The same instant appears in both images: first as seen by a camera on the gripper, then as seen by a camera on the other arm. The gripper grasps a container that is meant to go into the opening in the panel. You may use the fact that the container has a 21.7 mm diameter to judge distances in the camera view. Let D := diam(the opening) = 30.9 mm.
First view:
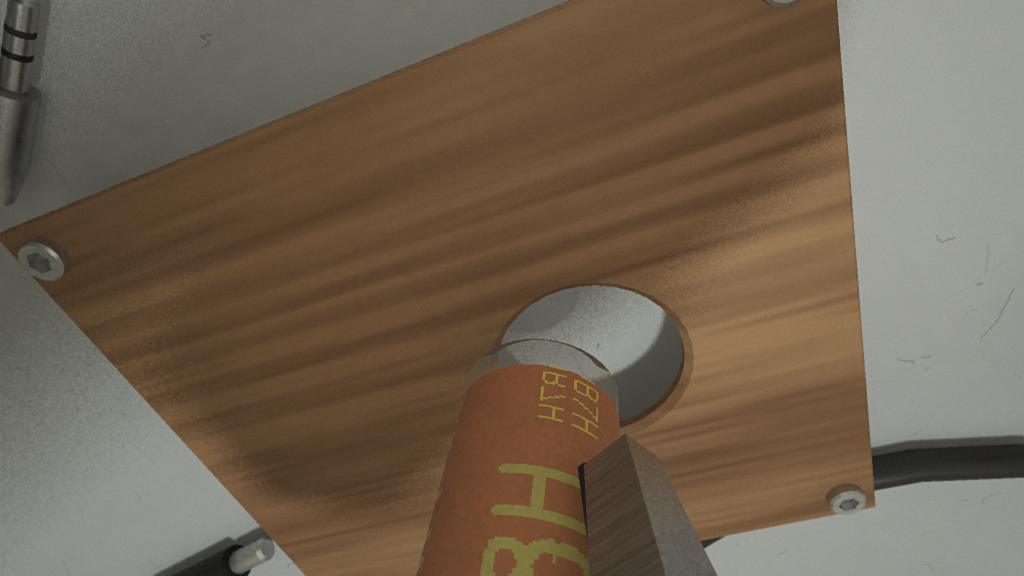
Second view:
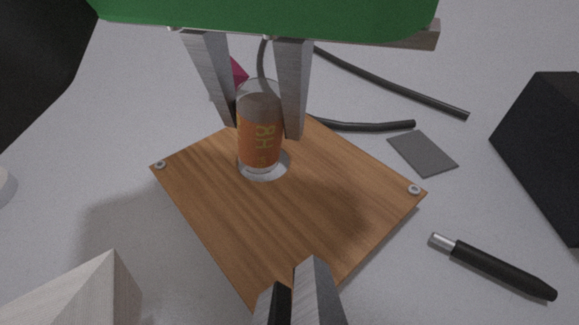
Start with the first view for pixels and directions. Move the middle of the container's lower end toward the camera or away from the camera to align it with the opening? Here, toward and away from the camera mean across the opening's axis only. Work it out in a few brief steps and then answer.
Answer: The first view: leading end at (543, 384), opening at (590, 369)
The second view: leading end at (258, 160), opening at (263, 160)
Let g be the gap along the axis, d the offset away from the first view's camera, and s the offset to the right in the first view
s ≈ -7.6 mm
In the first view it looks 1.4 mm out along the axis: 0.63 g + 0.77 d + 0.05 s = 1.4
In the second view it looks -2.7 mm across the axis (right is positive): 0.95 d - 0.32 s = -2.7
Solving: g = 9.4 mm, d = -5.4 mm
So: away
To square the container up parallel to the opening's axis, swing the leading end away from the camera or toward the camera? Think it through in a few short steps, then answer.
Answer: If it were straight, the container would be seen about 41° from end-on
It's seen about 47° from end-on
Its rear end leans 47 - 41 = 6° away from the camera, so its leading end points toward the camera
So: away
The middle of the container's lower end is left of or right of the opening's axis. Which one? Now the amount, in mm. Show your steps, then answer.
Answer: Leading end at (543, 384), opening at (590, 369)
Gap along the axis ≈ 9.3 mm
Pushed straight in, it lands at (542, 346)
Its miss has a component of 46.7 px left
Scale that way ≈ 6.17 px/mm
Offset = 46.7 / 6.17 = 7.6 mm
So: 7.6 mm left
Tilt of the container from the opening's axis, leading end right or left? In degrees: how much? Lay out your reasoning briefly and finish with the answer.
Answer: Leading end at (543, 384)
20 mm back along its center line: (528, 508)
If it were straight, that would be at (545, 498)
The difference has a component of 18.7 px left
At about 8.48 px/mm, that's 18.7 / 8.48 = 2.2 mm
Its rear end leans asin(2.2 / 20) = 6° that way, so its leading end points right
So: 6° right
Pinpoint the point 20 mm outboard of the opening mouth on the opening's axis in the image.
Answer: (603, 464)
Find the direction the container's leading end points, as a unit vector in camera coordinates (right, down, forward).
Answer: [0.13, -0.60, 0.79]
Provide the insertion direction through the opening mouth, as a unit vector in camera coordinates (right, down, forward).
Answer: [0.03, -0.51, 0.86]
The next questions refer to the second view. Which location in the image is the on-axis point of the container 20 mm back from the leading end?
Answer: (260, 134)
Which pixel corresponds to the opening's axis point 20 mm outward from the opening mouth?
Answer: (260, 134)
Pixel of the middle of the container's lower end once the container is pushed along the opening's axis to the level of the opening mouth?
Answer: (260, 171)
